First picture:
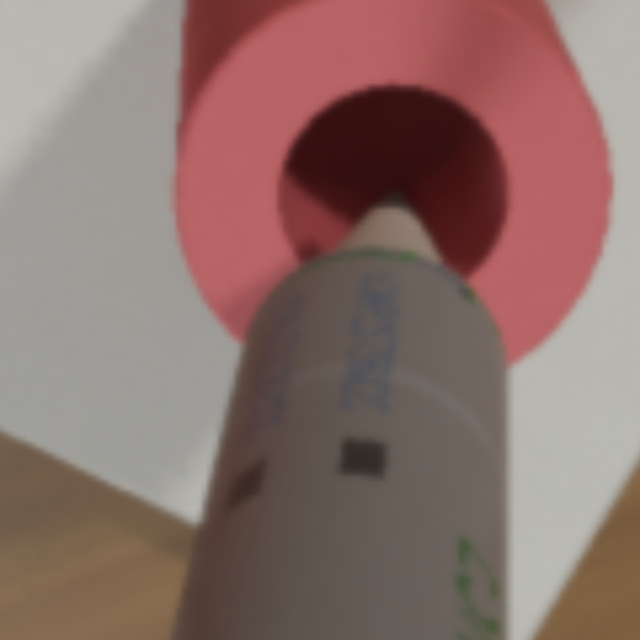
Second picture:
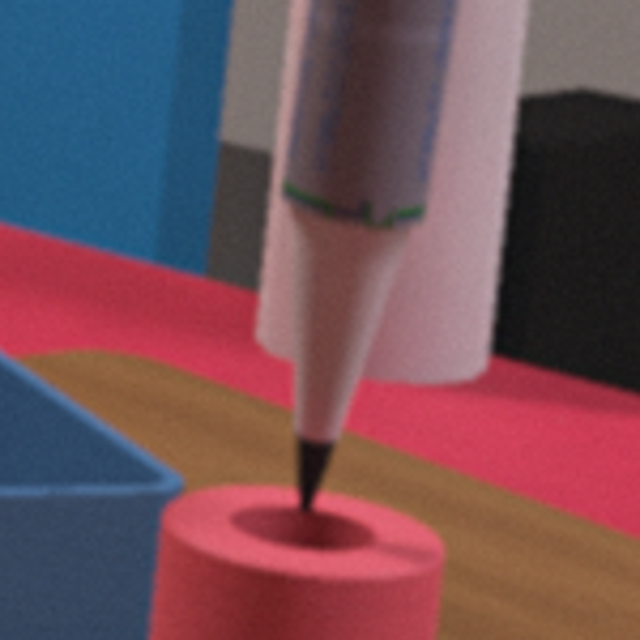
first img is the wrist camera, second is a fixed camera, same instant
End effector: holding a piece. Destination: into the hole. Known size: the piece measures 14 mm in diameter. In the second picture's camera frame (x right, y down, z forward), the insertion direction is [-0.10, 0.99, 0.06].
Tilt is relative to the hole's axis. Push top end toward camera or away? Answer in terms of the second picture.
away
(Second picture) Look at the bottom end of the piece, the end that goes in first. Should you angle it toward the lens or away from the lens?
toward
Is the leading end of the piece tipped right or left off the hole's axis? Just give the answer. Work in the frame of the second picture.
left
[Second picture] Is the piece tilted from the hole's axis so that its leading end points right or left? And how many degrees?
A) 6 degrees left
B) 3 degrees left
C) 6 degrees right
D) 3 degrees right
B
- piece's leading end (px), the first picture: (394, 203)
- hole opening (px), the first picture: (393, 196)
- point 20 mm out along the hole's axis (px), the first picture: (413, 296)
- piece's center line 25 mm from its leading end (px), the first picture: (377, 338)
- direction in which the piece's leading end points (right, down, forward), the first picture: [0.09, -0.27, 0.96]
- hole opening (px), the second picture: (303, 528)
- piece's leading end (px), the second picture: (305, 508)
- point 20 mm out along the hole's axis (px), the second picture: (325, 325)
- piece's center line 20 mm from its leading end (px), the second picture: (335, 311)
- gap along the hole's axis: 1.9 mm
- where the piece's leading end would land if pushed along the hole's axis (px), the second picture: (303, 528)
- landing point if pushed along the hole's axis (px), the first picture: (392, 195)
